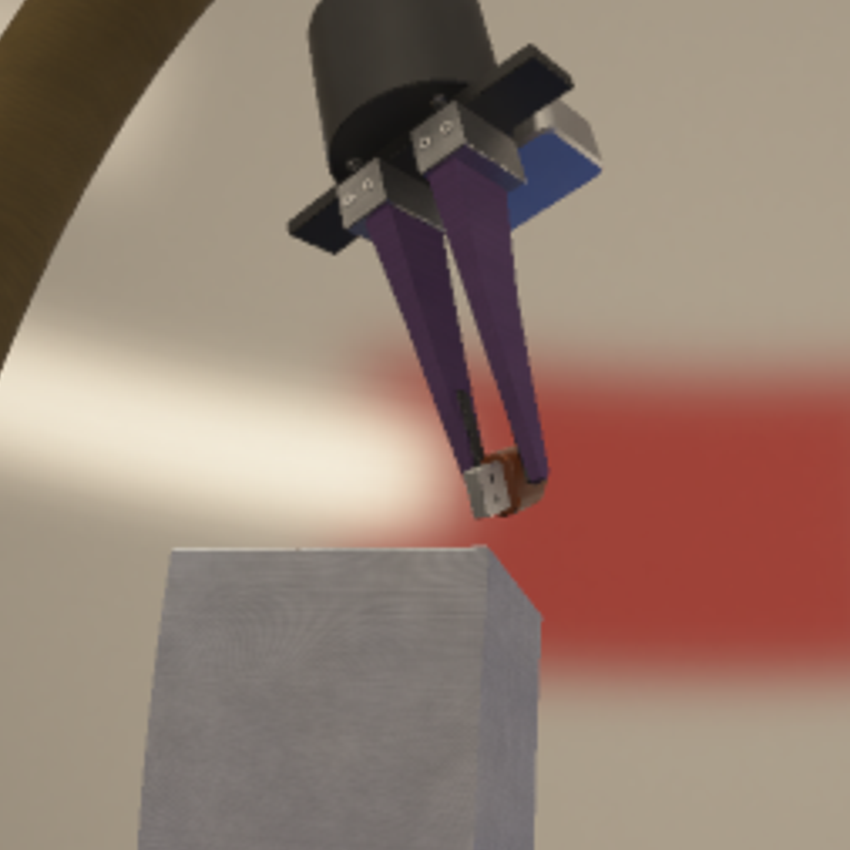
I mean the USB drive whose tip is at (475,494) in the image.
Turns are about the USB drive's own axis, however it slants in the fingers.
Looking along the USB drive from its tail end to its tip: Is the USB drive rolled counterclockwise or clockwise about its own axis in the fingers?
Counterclockwise
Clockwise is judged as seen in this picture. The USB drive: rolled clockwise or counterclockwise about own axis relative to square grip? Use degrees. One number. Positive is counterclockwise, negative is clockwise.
-17
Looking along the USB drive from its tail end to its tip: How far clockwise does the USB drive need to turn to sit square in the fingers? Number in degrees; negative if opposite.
17
